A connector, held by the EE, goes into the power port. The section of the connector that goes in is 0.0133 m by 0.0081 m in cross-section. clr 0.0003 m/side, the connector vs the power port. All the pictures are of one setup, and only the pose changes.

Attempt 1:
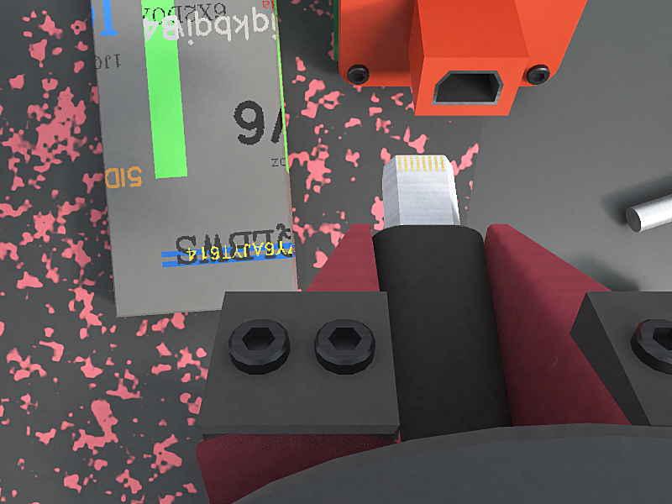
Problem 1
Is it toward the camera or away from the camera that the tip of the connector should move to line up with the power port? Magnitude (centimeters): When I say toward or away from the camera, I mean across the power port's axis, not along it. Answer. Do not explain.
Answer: Away, 0.97 cm

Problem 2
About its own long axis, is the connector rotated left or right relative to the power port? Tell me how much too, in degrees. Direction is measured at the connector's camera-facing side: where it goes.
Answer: 0°
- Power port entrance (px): x=468, y=88

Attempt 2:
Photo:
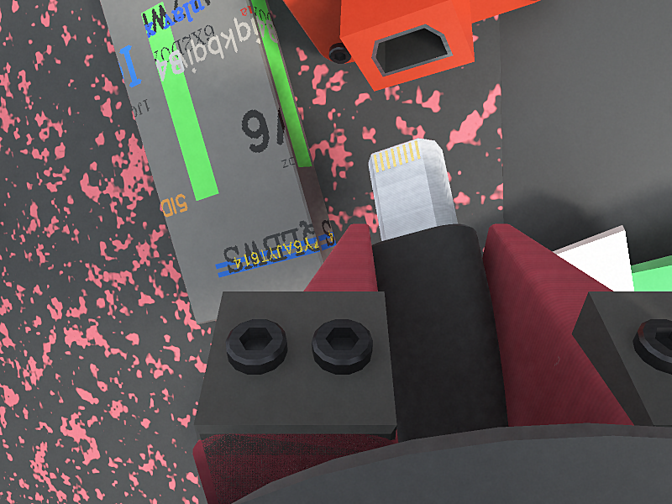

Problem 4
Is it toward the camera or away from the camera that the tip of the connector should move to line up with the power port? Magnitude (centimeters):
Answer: Away, 0.03 cm

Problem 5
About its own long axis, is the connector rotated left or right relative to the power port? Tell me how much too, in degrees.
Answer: 0°
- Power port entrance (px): x=408, y=50
